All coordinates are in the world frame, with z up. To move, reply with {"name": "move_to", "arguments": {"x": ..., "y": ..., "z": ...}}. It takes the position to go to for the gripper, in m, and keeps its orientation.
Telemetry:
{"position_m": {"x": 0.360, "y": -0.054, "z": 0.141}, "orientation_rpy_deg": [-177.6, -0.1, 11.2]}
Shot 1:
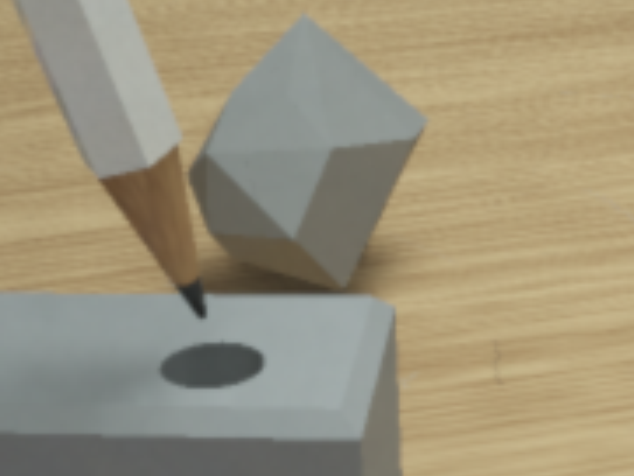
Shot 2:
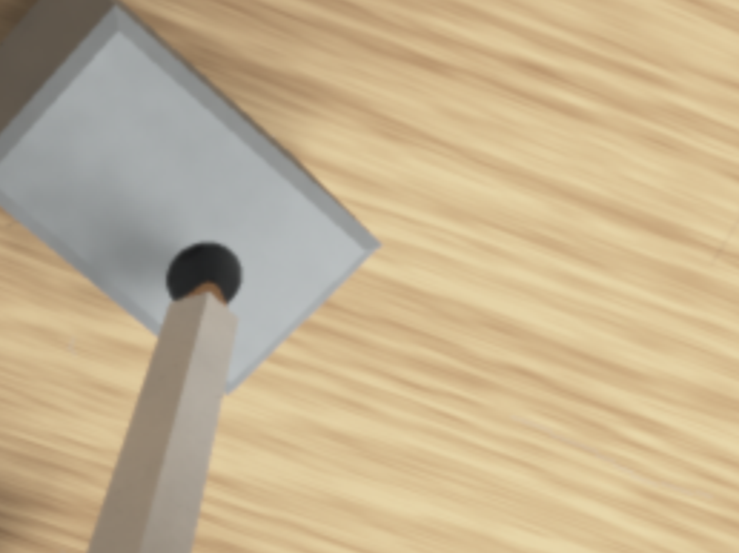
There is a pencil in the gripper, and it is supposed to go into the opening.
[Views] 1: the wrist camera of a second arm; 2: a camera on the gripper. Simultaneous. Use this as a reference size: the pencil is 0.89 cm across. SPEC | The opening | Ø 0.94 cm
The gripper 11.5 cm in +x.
{"name": "move_to", "arguments": {"x": 0.475, "y": -0.054, "z": 0.141}}

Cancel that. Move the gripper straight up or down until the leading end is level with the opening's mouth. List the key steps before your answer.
Now at {"x": 0.360, "y": -0.054, "z": 0.141}
Move by {"x": 0.000, "y": 0.000, "z": -0.004}
x: 0.360 + 0.000 = 0.360
y: -0.054 + 0.000 = -0.054
z: 0.141 - 0.004 = 0.137
=> {"name": "move_to", "arguments": {"x": 0.360, "y": -0.054, "z": 0.137}}

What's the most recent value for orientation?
[-177.6, -0.1, 11.2]
